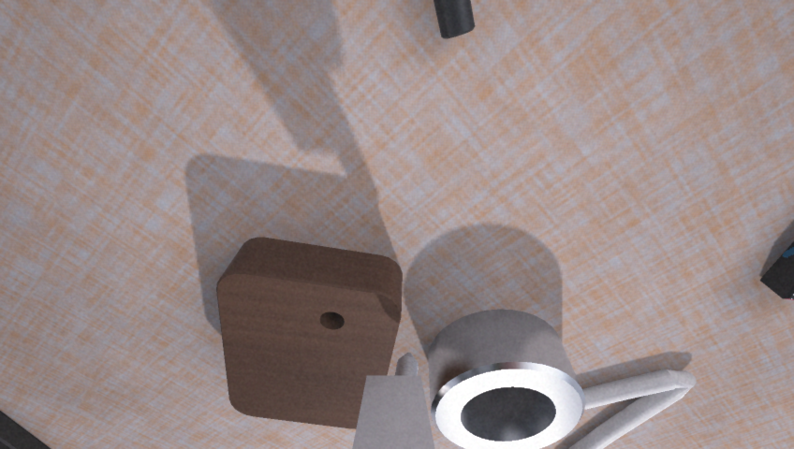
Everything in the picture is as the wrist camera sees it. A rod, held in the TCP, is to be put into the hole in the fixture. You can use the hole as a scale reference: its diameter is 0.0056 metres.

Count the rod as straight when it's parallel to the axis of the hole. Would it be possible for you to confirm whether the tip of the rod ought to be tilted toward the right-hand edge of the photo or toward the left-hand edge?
It ought to be tilted toward the left-hand edge.

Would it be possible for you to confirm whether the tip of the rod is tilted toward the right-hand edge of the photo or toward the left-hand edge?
It is tilted toward the right-hand edge.

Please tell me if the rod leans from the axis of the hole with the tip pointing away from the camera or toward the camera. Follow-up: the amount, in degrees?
Away, 2.4°

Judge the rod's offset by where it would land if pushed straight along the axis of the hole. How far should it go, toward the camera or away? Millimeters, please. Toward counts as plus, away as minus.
+4 mm

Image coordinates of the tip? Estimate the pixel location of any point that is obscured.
(409, 354)

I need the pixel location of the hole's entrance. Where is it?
(332, 320)

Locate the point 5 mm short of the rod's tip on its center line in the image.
(406, 372)

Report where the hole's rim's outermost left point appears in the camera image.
(319, 319)

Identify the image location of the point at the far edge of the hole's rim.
(331, 329)

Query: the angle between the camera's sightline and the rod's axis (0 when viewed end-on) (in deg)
47.7°

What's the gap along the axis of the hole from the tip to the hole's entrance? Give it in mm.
4 mm

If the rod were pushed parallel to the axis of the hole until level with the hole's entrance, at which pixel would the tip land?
(409, 341)
